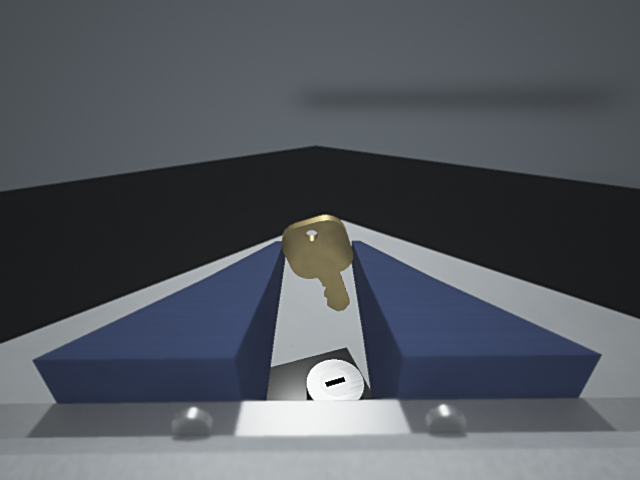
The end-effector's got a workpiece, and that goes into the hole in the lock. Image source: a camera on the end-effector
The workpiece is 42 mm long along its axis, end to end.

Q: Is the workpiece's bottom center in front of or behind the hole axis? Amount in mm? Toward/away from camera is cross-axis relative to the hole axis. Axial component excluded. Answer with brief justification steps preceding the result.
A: Bottom at (340, 308), hole at (335, 381)
Gap along the axis ≈ 45.1 mm
Pushed straight in, it lands at (338, 387)
Its miss has a component of 5.3 px toward the viewer
Scale that way ≈ 1.85 px/mm
Offset = 5.3 / 1.85 = 2.9 mm
Answer: In front, 2.9 mm
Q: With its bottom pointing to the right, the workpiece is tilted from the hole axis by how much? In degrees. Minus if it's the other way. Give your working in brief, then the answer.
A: Bottom at (340, 308)
30 mm back along its center line: (318, 250)
If it were straight, that would be at (343, 240)
The difference has a component of 24.1 px to the left
At about 2.86 px/mm, that's 24.1 / 2.86 = 8.4 mm
Its rear end leans asin(8.4 / 30) = 16° that way, so its bottom points to the right
Answer: 16
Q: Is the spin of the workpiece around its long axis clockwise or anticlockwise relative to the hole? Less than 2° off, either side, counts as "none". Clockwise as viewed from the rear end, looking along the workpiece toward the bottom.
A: Clockwise
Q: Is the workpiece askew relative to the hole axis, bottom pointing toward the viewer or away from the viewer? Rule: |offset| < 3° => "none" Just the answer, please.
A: Away
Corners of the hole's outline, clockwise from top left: (324, 382), (343, 376), (346, 381), (326, 387)
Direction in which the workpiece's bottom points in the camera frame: [0.30, 0.79, 0.53]
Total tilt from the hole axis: 19°
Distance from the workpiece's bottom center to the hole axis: 3.2 mm
